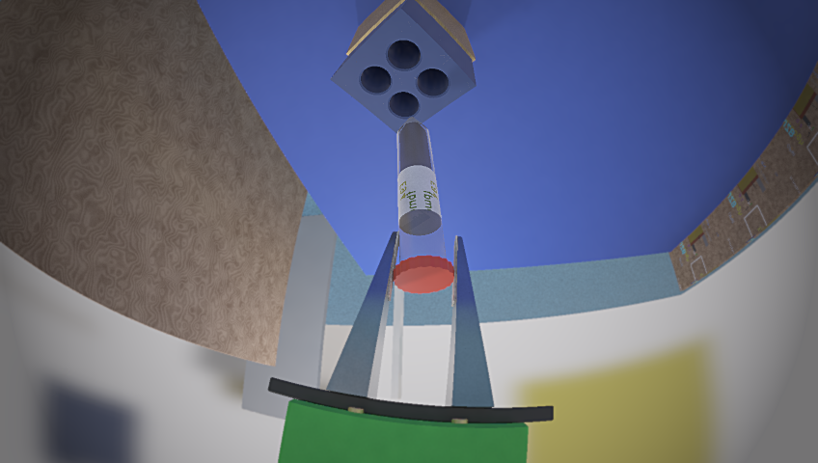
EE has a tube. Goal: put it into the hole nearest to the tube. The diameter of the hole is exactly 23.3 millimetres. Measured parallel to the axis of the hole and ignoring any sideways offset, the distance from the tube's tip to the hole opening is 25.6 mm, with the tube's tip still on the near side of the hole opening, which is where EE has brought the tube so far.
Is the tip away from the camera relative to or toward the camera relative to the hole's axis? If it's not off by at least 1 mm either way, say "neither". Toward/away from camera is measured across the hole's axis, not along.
Toward
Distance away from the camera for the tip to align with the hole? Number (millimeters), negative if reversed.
5
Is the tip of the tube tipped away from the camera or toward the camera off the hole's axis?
Away
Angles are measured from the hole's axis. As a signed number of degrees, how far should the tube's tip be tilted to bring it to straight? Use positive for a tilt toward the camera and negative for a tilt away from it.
+2°
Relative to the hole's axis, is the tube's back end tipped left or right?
Right
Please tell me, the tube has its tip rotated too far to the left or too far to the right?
Too far to the left.
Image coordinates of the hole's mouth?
[403, 105]
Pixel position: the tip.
[411, 120]
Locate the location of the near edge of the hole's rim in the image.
[406, 92]
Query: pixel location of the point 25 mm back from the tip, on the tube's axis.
[413, 140]
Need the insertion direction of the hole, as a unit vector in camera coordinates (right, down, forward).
[0.11, -0.81, 0.58]
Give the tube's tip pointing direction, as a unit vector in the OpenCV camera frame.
[-0.04, -0.81, 0.58]
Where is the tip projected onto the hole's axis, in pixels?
[399, 122]
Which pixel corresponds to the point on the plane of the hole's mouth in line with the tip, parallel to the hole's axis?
[415, 102]
